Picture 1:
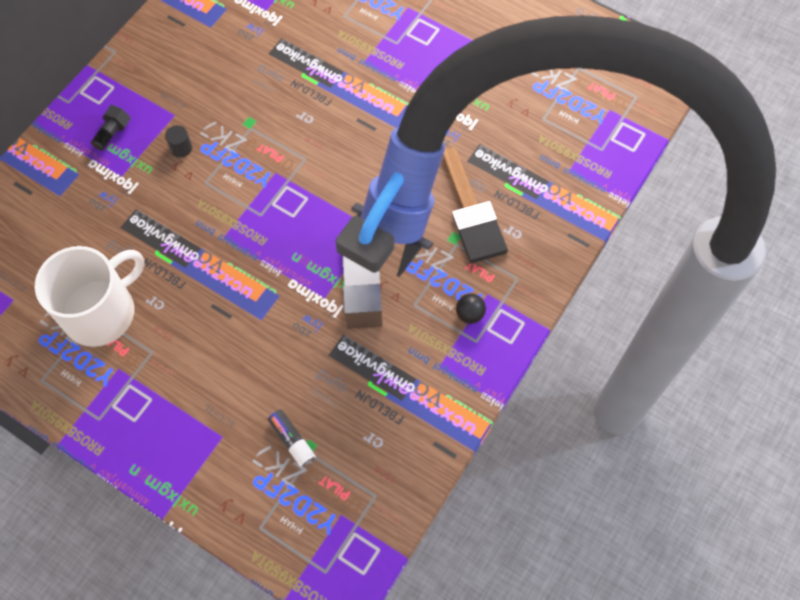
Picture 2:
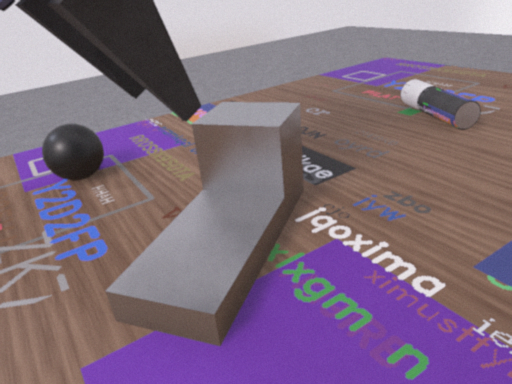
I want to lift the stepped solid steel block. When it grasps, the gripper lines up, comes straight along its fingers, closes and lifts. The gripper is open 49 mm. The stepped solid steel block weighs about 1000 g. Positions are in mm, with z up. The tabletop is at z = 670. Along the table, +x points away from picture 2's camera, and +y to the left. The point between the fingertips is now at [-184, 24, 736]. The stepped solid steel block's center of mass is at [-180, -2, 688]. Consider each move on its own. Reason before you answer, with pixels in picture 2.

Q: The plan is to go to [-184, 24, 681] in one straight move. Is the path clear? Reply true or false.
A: Path of the gripper's tip: [163, 101] to [186, 213]
Height above the table: 66 mm to 11 mm
After 49 mm, a finger hits the stepped solid steel block at [203, 230].
Answer: false

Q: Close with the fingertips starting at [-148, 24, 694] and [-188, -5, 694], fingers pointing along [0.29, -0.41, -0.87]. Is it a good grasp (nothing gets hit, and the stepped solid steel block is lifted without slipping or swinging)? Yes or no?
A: Open fingertips: [191, 160] and [241, 189]
Their height above the table: 24 mm
Way in: clear.
The fingers overlap it by 18 mm from their tips.
They meet a corner or a slope.
That's too steep for friction to hold.
Answer: No
